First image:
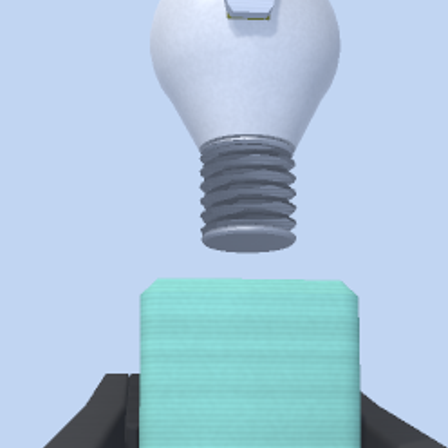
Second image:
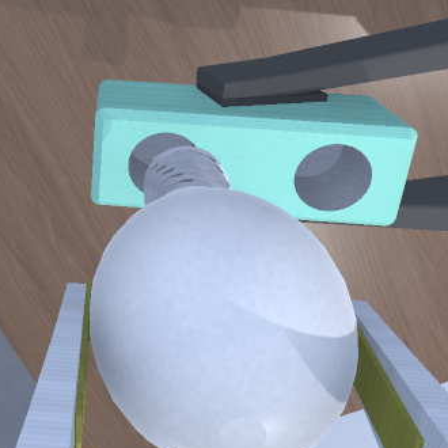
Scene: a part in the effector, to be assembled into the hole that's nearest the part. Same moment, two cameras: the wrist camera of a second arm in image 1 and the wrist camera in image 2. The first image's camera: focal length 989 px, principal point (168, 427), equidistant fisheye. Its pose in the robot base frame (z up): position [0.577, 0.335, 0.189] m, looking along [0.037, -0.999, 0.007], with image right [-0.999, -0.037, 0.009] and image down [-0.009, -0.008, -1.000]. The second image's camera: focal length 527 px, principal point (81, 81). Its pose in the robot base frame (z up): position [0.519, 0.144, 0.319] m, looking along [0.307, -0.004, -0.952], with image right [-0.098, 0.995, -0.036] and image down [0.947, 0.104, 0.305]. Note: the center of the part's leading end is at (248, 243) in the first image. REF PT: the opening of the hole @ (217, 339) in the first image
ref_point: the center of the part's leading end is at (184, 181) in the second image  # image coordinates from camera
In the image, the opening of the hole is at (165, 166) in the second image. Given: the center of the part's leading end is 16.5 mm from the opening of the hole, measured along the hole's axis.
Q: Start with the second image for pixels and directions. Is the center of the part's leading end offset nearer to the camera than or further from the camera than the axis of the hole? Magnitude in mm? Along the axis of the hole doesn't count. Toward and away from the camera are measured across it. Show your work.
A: The second image: leading end at (184, 181), hole at (165, 166)
The first image: leading end at (248, 243), hole at (217, 339)
Let g be the gap along the axis, d the offset away from the second image's camera, and s the offset to the right in the second image
s ≈ 3.4 mm
In the second image it looks 3.5 mm out along the axis: 0.46 g + 0.89 d - 0.03 s = 3.5
In the first image it looks 16.6 mm out along the axis: 0.99 g + 0.04 d + 0.12 s = 16.6
Solving: g = 16.5 mm, d = -4.5 mm
Final answer: nearer, 4.5 mm
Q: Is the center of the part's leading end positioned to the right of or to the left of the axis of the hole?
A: right
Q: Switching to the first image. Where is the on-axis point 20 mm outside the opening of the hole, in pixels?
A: (216, 226)
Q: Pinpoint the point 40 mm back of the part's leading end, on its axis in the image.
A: (244, 32)
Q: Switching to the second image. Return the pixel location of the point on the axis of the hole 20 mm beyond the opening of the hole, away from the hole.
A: (172, 212)
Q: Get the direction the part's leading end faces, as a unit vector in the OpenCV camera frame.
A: [0.07, -0.31, 0.95]
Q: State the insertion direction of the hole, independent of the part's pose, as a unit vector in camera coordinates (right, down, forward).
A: [0.07, -0.31, 0.95]
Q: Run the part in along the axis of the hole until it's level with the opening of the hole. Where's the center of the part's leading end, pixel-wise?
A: (176, 146)
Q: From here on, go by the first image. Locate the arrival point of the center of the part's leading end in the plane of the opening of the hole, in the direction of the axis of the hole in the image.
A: (249, 338)
